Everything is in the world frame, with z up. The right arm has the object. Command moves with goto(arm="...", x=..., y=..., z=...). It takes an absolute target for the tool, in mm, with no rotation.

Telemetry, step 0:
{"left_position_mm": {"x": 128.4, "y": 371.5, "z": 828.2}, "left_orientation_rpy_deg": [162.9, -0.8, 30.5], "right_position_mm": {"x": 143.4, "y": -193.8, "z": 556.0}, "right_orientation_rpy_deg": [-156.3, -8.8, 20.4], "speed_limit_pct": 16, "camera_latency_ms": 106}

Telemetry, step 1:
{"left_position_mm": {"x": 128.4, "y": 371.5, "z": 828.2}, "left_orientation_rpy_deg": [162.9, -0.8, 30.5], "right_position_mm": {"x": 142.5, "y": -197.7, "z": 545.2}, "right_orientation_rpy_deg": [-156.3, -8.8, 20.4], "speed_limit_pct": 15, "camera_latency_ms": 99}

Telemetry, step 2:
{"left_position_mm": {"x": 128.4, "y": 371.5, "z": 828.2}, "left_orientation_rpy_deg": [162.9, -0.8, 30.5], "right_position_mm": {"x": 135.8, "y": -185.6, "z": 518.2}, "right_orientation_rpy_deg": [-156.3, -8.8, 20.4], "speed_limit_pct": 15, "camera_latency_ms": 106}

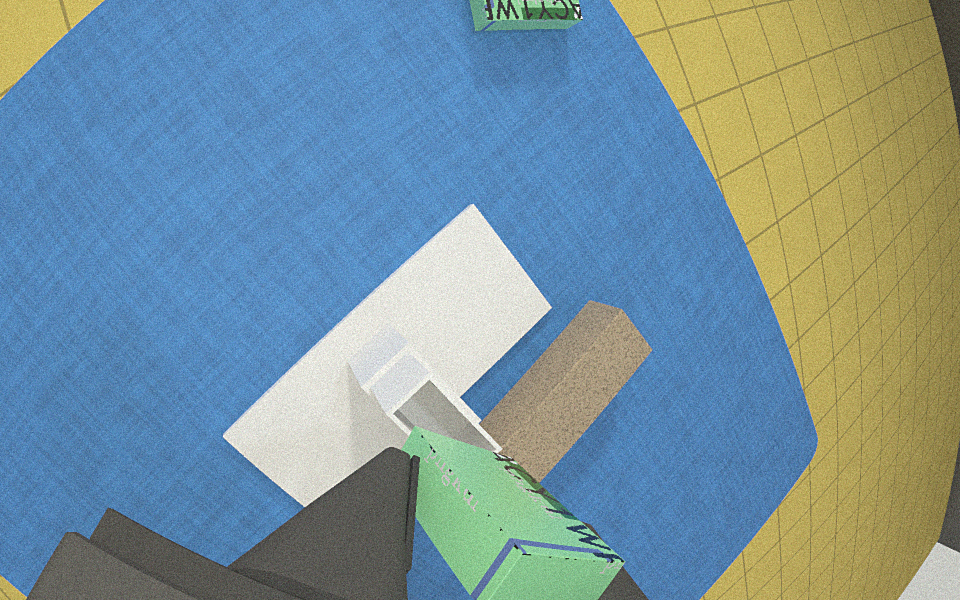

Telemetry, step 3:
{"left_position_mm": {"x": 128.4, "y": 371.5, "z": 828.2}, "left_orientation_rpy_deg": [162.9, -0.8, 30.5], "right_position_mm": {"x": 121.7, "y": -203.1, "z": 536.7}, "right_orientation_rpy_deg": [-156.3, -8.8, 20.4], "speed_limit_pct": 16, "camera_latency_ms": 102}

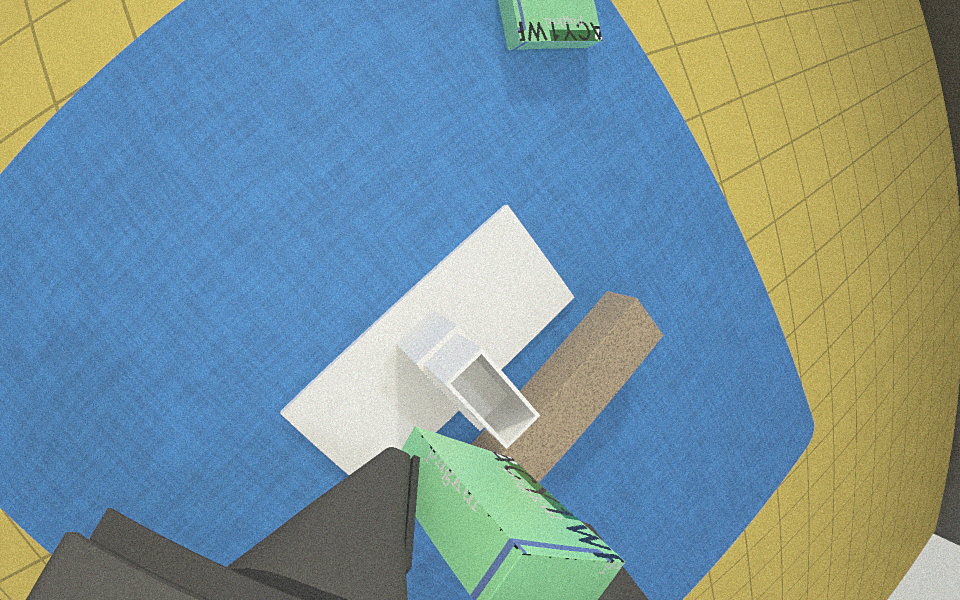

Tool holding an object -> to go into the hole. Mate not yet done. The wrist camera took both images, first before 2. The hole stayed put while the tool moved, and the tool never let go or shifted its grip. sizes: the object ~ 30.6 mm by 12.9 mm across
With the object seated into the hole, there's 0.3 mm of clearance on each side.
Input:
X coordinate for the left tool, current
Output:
128.4 mm
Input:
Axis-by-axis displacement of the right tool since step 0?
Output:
{"x": -21.7, "y": -9.3, "z": -19.3}
